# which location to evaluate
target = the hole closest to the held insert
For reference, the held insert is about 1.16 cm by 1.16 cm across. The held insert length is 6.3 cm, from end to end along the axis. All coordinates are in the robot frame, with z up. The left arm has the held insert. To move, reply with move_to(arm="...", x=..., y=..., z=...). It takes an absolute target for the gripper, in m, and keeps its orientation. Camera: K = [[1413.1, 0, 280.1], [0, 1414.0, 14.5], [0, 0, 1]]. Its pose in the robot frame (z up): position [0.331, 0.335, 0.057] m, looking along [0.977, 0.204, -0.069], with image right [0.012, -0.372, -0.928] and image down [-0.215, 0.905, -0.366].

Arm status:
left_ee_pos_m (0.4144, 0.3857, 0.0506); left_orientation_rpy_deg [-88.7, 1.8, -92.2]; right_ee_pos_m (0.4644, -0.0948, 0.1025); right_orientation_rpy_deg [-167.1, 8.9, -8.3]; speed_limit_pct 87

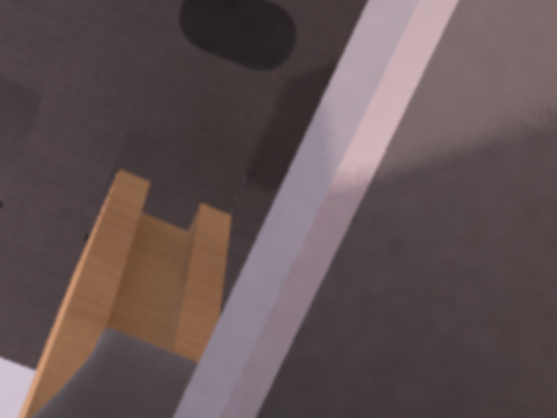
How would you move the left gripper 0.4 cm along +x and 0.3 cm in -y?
move_to(arm="left", x=0.4184, y=0.3827, z=0.0506)
